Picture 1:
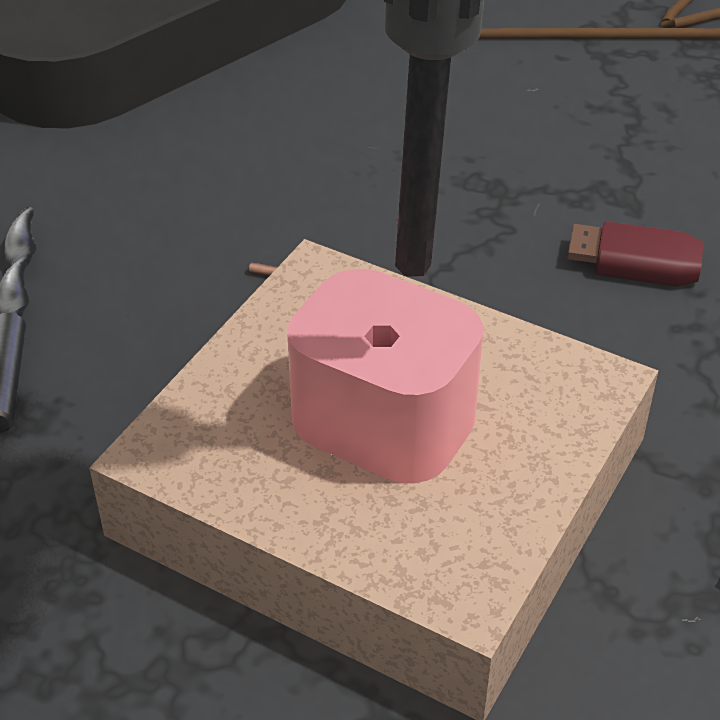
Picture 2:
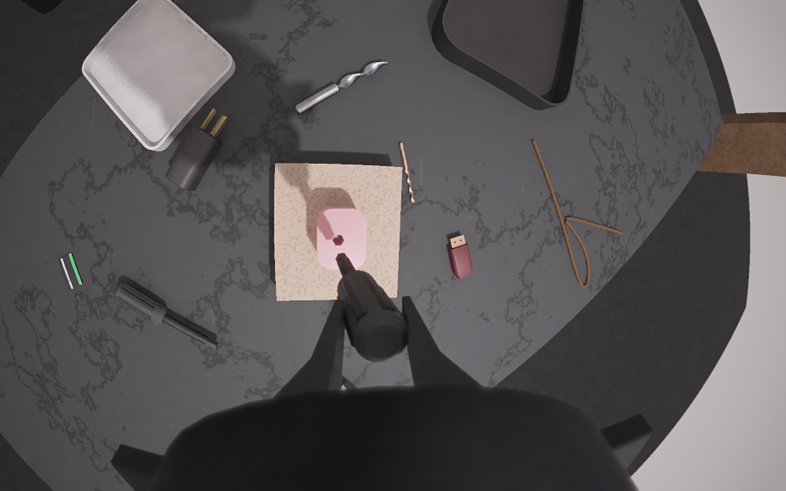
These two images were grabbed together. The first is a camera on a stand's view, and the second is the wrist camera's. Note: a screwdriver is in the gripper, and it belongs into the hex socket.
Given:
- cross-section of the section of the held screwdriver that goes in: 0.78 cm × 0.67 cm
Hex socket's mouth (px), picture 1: (382, 336)
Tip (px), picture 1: (412, 267)
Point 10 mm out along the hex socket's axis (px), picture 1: (382, 303)
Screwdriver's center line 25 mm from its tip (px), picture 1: (420, 173)
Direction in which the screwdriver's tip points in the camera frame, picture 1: [-0.03, 0.70, 0.71]
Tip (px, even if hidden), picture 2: (341, 258)
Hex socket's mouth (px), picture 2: (338, 240)
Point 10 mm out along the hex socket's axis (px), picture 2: (339, 242)
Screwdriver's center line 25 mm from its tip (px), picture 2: (347, 269)
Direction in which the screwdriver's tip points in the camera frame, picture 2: [-0.27, -0.20, 0.94]
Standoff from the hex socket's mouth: 24.1 mm
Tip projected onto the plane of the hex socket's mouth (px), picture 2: (337, 251)
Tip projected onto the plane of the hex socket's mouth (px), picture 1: (410, 348)
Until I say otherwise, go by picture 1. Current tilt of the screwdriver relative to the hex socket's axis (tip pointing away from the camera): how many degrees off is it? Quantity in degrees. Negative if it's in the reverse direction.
0
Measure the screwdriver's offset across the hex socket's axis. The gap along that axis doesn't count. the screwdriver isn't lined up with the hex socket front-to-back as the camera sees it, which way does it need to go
back, away from the camera
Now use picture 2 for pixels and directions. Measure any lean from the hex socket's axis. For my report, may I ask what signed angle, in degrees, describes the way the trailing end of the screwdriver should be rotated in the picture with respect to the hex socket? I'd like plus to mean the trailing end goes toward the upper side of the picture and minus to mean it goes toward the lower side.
+2°
